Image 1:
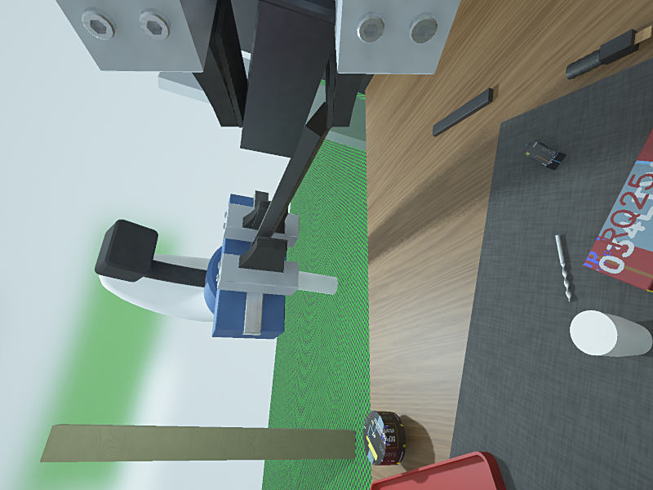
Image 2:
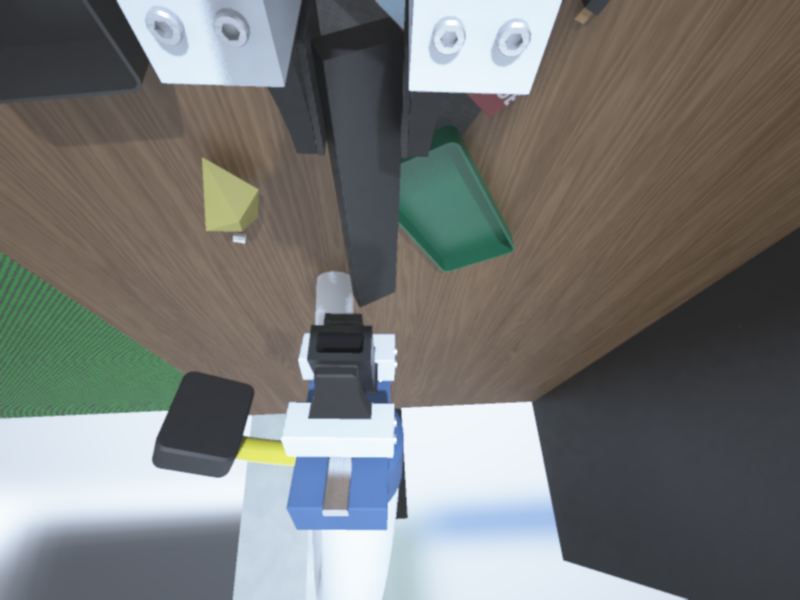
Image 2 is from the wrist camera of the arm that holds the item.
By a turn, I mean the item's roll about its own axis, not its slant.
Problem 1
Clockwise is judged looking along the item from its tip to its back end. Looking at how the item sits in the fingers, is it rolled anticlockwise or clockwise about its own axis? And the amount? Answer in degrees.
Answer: Clockwise, 28°

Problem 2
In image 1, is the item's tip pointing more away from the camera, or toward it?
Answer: Toward
